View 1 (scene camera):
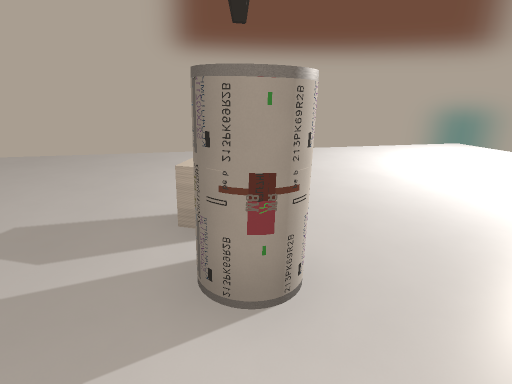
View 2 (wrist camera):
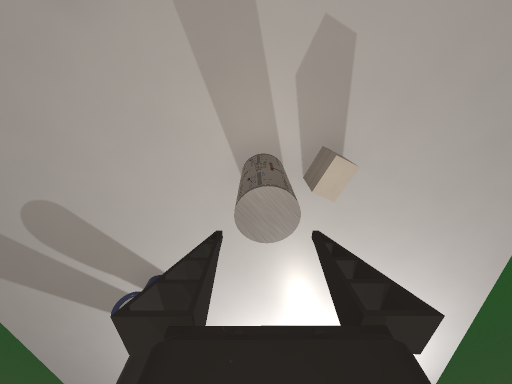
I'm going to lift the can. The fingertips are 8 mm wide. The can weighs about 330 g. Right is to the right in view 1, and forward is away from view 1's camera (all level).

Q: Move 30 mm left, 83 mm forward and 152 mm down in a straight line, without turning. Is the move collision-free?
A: No
